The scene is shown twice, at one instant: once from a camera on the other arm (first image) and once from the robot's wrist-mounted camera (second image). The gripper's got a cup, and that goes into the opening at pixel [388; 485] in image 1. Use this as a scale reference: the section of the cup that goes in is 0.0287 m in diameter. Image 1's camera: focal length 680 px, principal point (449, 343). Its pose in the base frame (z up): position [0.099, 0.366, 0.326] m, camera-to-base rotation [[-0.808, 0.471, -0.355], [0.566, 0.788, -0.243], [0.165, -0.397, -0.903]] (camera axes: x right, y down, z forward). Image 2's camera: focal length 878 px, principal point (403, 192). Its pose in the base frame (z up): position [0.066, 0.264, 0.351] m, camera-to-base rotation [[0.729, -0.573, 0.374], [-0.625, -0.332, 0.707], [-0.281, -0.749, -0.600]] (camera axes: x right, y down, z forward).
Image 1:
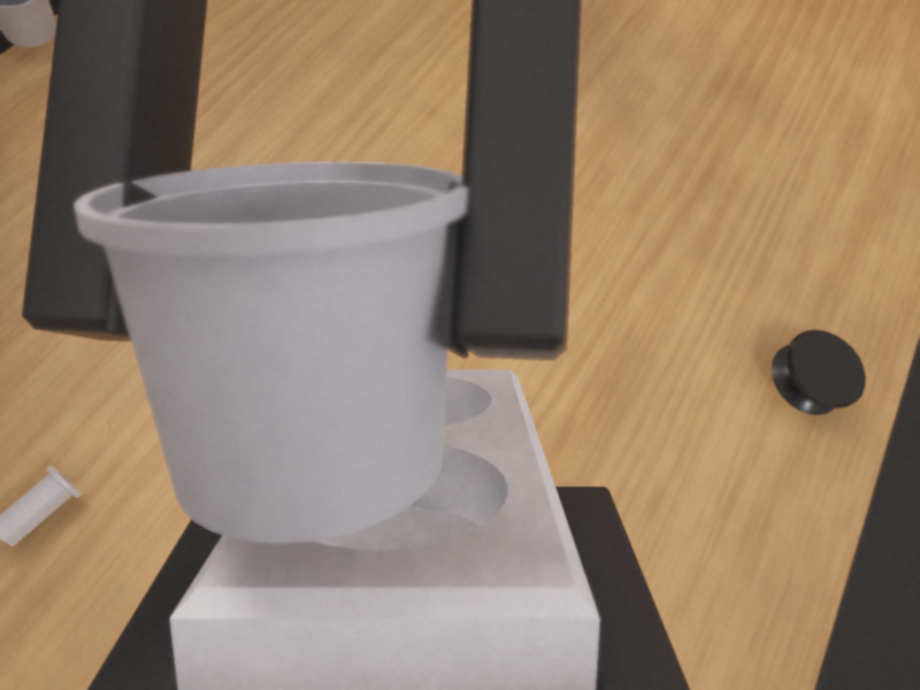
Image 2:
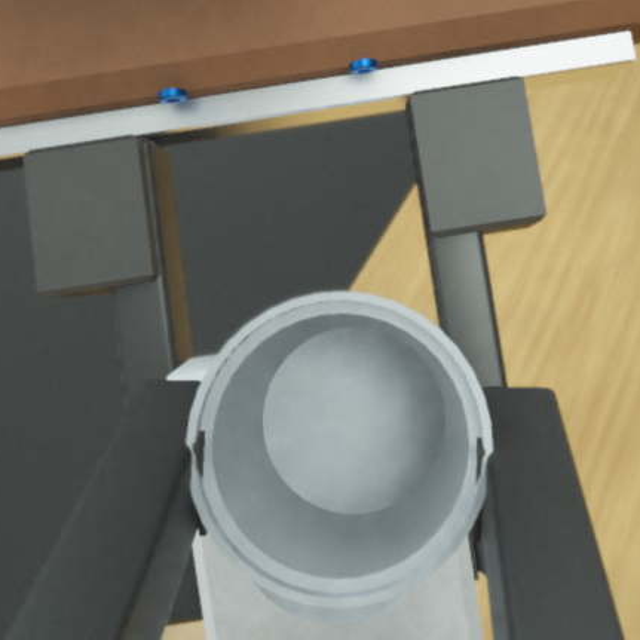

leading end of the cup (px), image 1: (312, 458)
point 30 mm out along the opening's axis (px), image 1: (383, 275)
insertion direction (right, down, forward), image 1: [0.00, 0.97, 0.24]
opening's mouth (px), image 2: (336, 519)
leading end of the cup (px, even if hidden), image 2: (354, 418)
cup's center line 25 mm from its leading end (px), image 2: (342, 440)
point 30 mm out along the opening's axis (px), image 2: (318, 606)
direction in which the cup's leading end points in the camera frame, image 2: [0.00, 0.15, 0.99]
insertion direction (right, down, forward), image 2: [0.00, 0.00, 1.00]
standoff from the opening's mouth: 12.3 mm
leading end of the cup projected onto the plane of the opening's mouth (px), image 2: (358, 398)
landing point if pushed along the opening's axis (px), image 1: (317, 558)
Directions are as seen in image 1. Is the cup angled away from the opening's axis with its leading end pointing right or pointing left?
right
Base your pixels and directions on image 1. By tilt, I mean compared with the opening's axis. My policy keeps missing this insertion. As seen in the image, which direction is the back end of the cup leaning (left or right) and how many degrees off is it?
Left, 2 degrees
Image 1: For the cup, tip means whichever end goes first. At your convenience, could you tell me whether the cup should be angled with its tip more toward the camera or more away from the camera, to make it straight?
Toward
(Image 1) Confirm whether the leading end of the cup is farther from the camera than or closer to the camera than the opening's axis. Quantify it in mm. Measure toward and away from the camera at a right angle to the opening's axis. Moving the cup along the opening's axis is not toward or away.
closer, 17.6 mm
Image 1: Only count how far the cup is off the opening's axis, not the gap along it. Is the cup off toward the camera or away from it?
toward
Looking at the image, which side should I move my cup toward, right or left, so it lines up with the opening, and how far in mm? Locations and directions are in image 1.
Right, 9.2 mm
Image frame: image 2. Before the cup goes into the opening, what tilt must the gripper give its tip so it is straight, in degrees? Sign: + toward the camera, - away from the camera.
+8°
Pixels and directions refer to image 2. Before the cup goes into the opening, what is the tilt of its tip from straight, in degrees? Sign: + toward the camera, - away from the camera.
-8°
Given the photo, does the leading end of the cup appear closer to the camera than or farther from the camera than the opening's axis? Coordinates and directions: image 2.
closer
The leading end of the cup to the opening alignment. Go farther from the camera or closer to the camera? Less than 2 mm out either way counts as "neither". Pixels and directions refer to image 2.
farther
